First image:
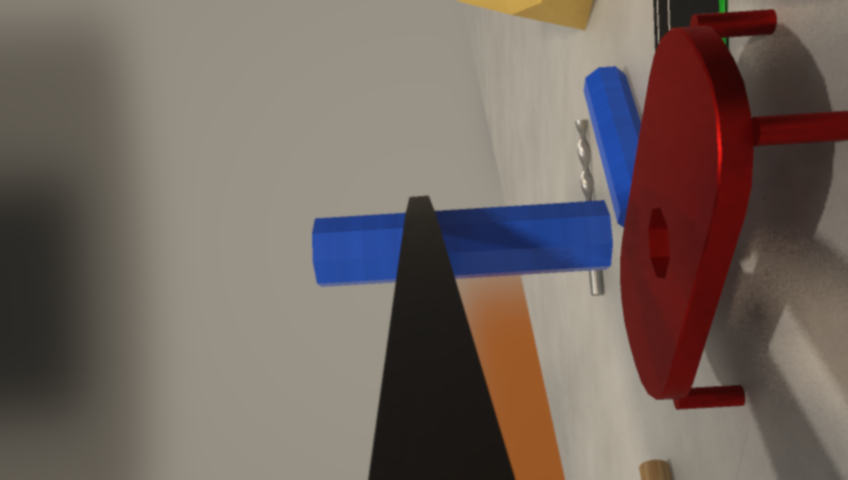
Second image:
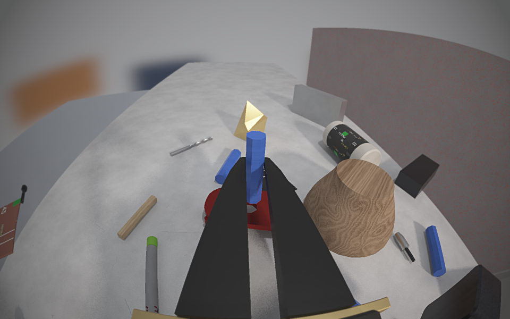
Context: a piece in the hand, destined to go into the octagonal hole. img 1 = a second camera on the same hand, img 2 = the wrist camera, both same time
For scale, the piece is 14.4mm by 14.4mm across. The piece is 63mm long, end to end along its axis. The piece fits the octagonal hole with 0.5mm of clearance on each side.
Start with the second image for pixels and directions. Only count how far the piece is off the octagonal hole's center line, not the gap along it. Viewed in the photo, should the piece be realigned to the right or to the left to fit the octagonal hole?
Left
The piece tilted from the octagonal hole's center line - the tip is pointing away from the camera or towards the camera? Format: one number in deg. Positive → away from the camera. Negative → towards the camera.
0
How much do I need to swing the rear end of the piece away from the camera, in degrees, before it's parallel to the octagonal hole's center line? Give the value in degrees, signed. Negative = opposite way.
0
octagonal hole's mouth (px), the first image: [658, 243]
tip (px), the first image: [605, 235]
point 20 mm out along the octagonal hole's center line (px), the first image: [567, 248]
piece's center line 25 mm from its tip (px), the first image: [489, 242]
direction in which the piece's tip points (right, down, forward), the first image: [1.00, -0.06, -0.03]
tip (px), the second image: [252, 197]
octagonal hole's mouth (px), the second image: [248, 206]
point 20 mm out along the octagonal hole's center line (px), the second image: [249, 191]
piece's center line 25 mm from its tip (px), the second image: [253, 175]
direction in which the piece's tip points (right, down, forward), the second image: [-0.05, 0.84, 0.54]
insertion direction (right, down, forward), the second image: [-0.05, 0.84, 0.55]
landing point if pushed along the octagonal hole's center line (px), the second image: [252, 207]
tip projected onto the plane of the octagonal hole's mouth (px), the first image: [660, 231]
